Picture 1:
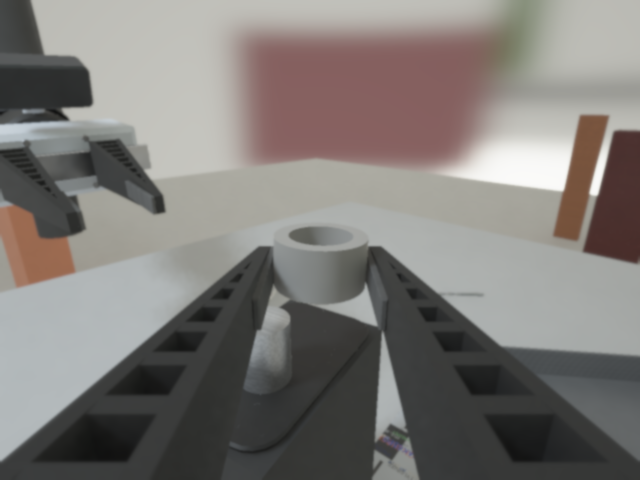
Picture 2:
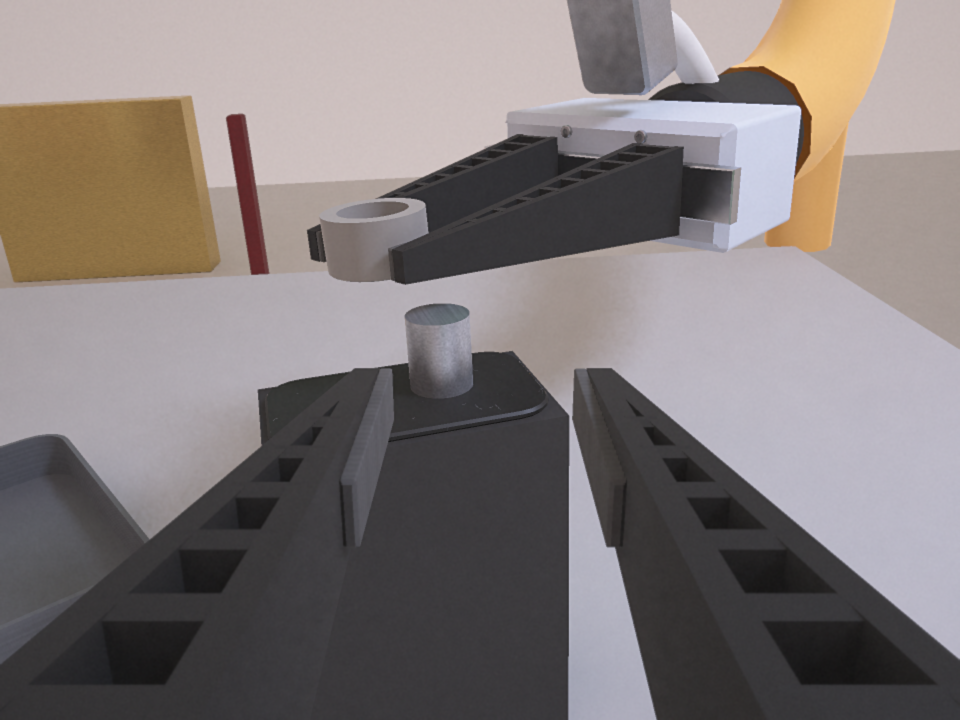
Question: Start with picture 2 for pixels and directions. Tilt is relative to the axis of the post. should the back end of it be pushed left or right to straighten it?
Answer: right

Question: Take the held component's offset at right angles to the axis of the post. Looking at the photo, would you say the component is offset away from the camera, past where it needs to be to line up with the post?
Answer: Yes

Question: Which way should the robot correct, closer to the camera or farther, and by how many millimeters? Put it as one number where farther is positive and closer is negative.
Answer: -12.3 mm

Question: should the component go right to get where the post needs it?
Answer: yes
